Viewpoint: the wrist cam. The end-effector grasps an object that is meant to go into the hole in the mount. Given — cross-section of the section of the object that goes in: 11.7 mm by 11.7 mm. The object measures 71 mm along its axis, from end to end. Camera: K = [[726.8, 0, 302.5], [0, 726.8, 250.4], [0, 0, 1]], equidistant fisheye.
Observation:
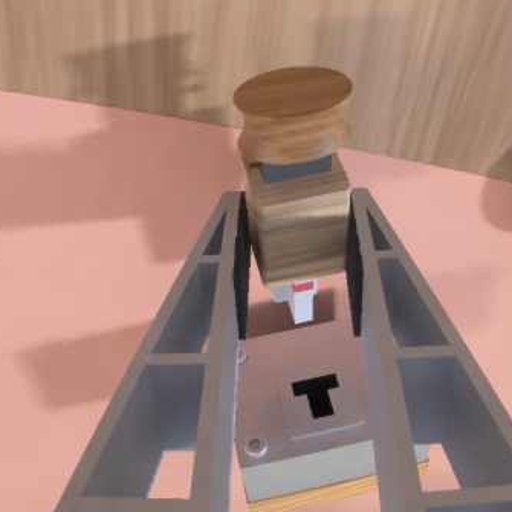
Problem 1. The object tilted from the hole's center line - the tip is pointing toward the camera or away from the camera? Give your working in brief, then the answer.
Tip at [298, 305]
50 mm back along its center line: [295, 167]
If it were straight, that would be at [286, 162]
The difference has a component of 5.2 px toward the camera
At about 3.12 px/mm, that's 5.2 / 3.12 = 1.7 mm
Its back end leans asin(1.7 / 50) = 2° that way, so its tip points away from the camera
=> Away
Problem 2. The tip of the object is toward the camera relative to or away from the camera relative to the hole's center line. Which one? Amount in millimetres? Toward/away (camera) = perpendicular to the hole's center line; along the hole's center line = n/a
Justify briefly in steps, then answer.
Tip at [298, 305], hole at [318, 397]
Gap along the axis ≈ 24.6 mm
Pushed straight in, it lands at [302, 356]
Its miss has a component of 42.0 px away from the camera
Scale that way ≈ 2.97 px/mm
Offset = 42.0 / 2.97 = 14.1 mm
=> Away, 14.1 mm
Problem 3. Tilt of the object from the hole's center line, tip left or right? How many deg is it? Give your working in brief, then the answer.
Tip at [298, 305]
50 mm back along its center line: [295, 167]
If it were straight, that would be at [286, 162]
The difference has a component of 8.0 px right
At about 4.71 px/mm, that's 8.0 / 4.71 = 1.7 mm
Its back end leans asin(1.7 / 50) = 2° that way, so its tip points left
=> Left, 2 deg
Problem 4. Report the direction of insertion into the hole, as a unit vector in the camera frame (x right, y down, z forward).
[0.04, 0.66, 0.75]
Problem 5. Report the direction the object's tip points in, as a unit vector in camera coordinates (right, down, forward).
[0.01, 0.64, 0.77]
